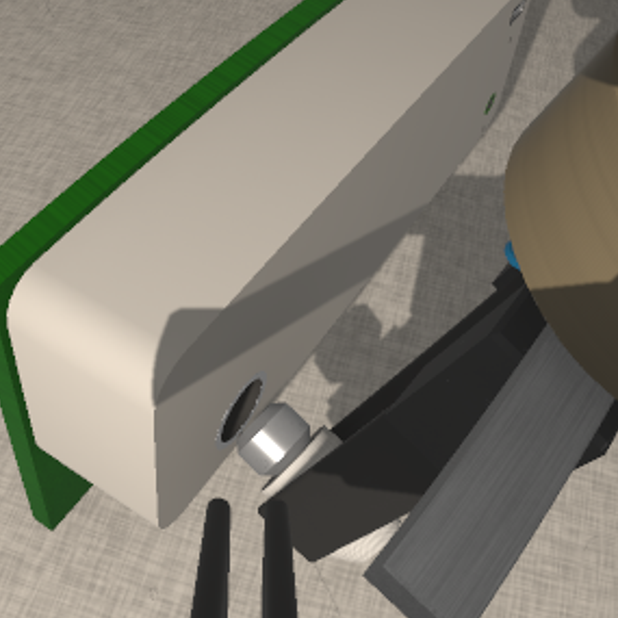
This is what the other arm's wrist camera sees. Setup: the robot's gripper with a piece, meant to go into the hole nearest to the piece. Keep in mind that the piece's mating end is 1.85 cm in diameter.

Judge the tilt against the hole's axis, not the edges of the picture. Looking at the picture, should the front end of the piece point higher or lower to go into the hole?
lower

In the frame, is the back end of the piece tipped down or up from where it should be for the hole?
down

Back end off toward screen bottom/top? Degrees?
Toward screen bottom, 13.1°

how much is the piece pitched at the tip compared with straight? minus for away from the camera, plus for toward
+14.4°
